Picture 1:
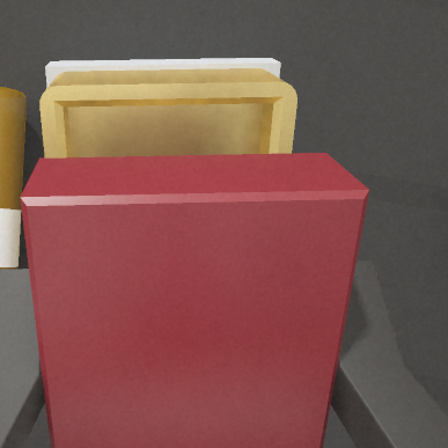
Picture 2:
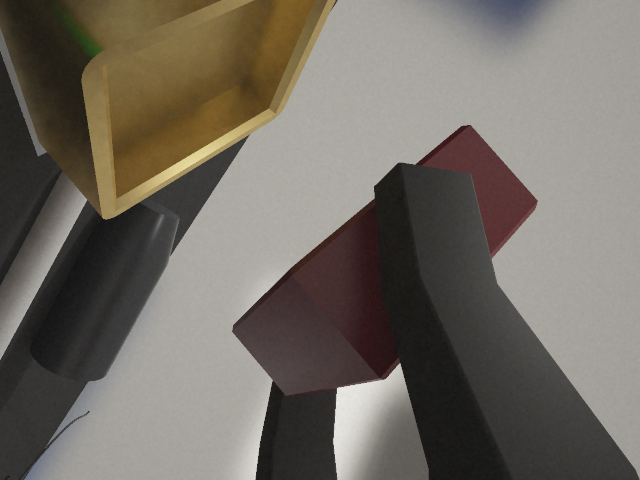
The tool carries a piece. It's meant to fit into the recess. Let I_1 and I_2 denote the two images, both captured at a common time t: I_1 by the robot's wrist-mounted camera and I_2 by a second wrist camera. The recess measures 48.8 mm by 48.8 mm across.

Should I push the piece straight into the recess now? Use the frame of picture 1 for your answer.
Yes. It's lined up and straight, so guide it straight in.
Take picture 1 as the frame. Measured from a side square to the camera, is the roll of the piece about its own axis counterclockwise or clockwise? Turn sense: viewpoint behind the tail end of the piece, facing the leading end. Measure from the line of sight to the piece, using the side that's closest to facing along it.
clockwise
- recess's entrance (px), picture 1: (168, 207)
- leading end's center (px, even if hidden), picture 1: (180, 279)
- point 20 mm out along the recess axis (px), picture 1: (174, 239)
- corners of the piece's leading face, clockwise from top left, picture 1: (46, 162), (317, 156), (288, 374), (67, 380)
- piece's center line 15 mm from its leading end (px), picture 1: (188, 322)
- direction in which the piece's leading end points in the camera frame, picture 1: [-0.03, -0.47, 0.88]
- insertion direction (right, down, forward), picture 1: [-0.03, -0.46, 0.88]
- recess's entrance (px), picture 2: (218, 98)
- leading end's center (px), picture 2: (336, 234)
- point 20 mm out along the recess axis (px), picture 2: (279, 169)
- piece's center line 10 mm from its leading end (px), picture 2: (368, 270)
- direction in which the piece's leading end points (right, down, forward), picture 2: [-0.65, -0.76, 0.04]
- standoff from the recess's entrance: 38.3 mm
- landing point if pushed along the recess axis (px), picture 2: (218, 98)
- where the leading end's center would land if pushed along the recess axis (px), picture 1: (167, 207)
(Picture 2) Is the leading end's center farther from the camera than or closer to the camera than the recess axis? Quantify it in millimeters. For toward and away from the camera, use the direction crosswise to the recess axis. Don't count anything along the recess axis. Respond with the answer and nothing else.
0.2 mm closer
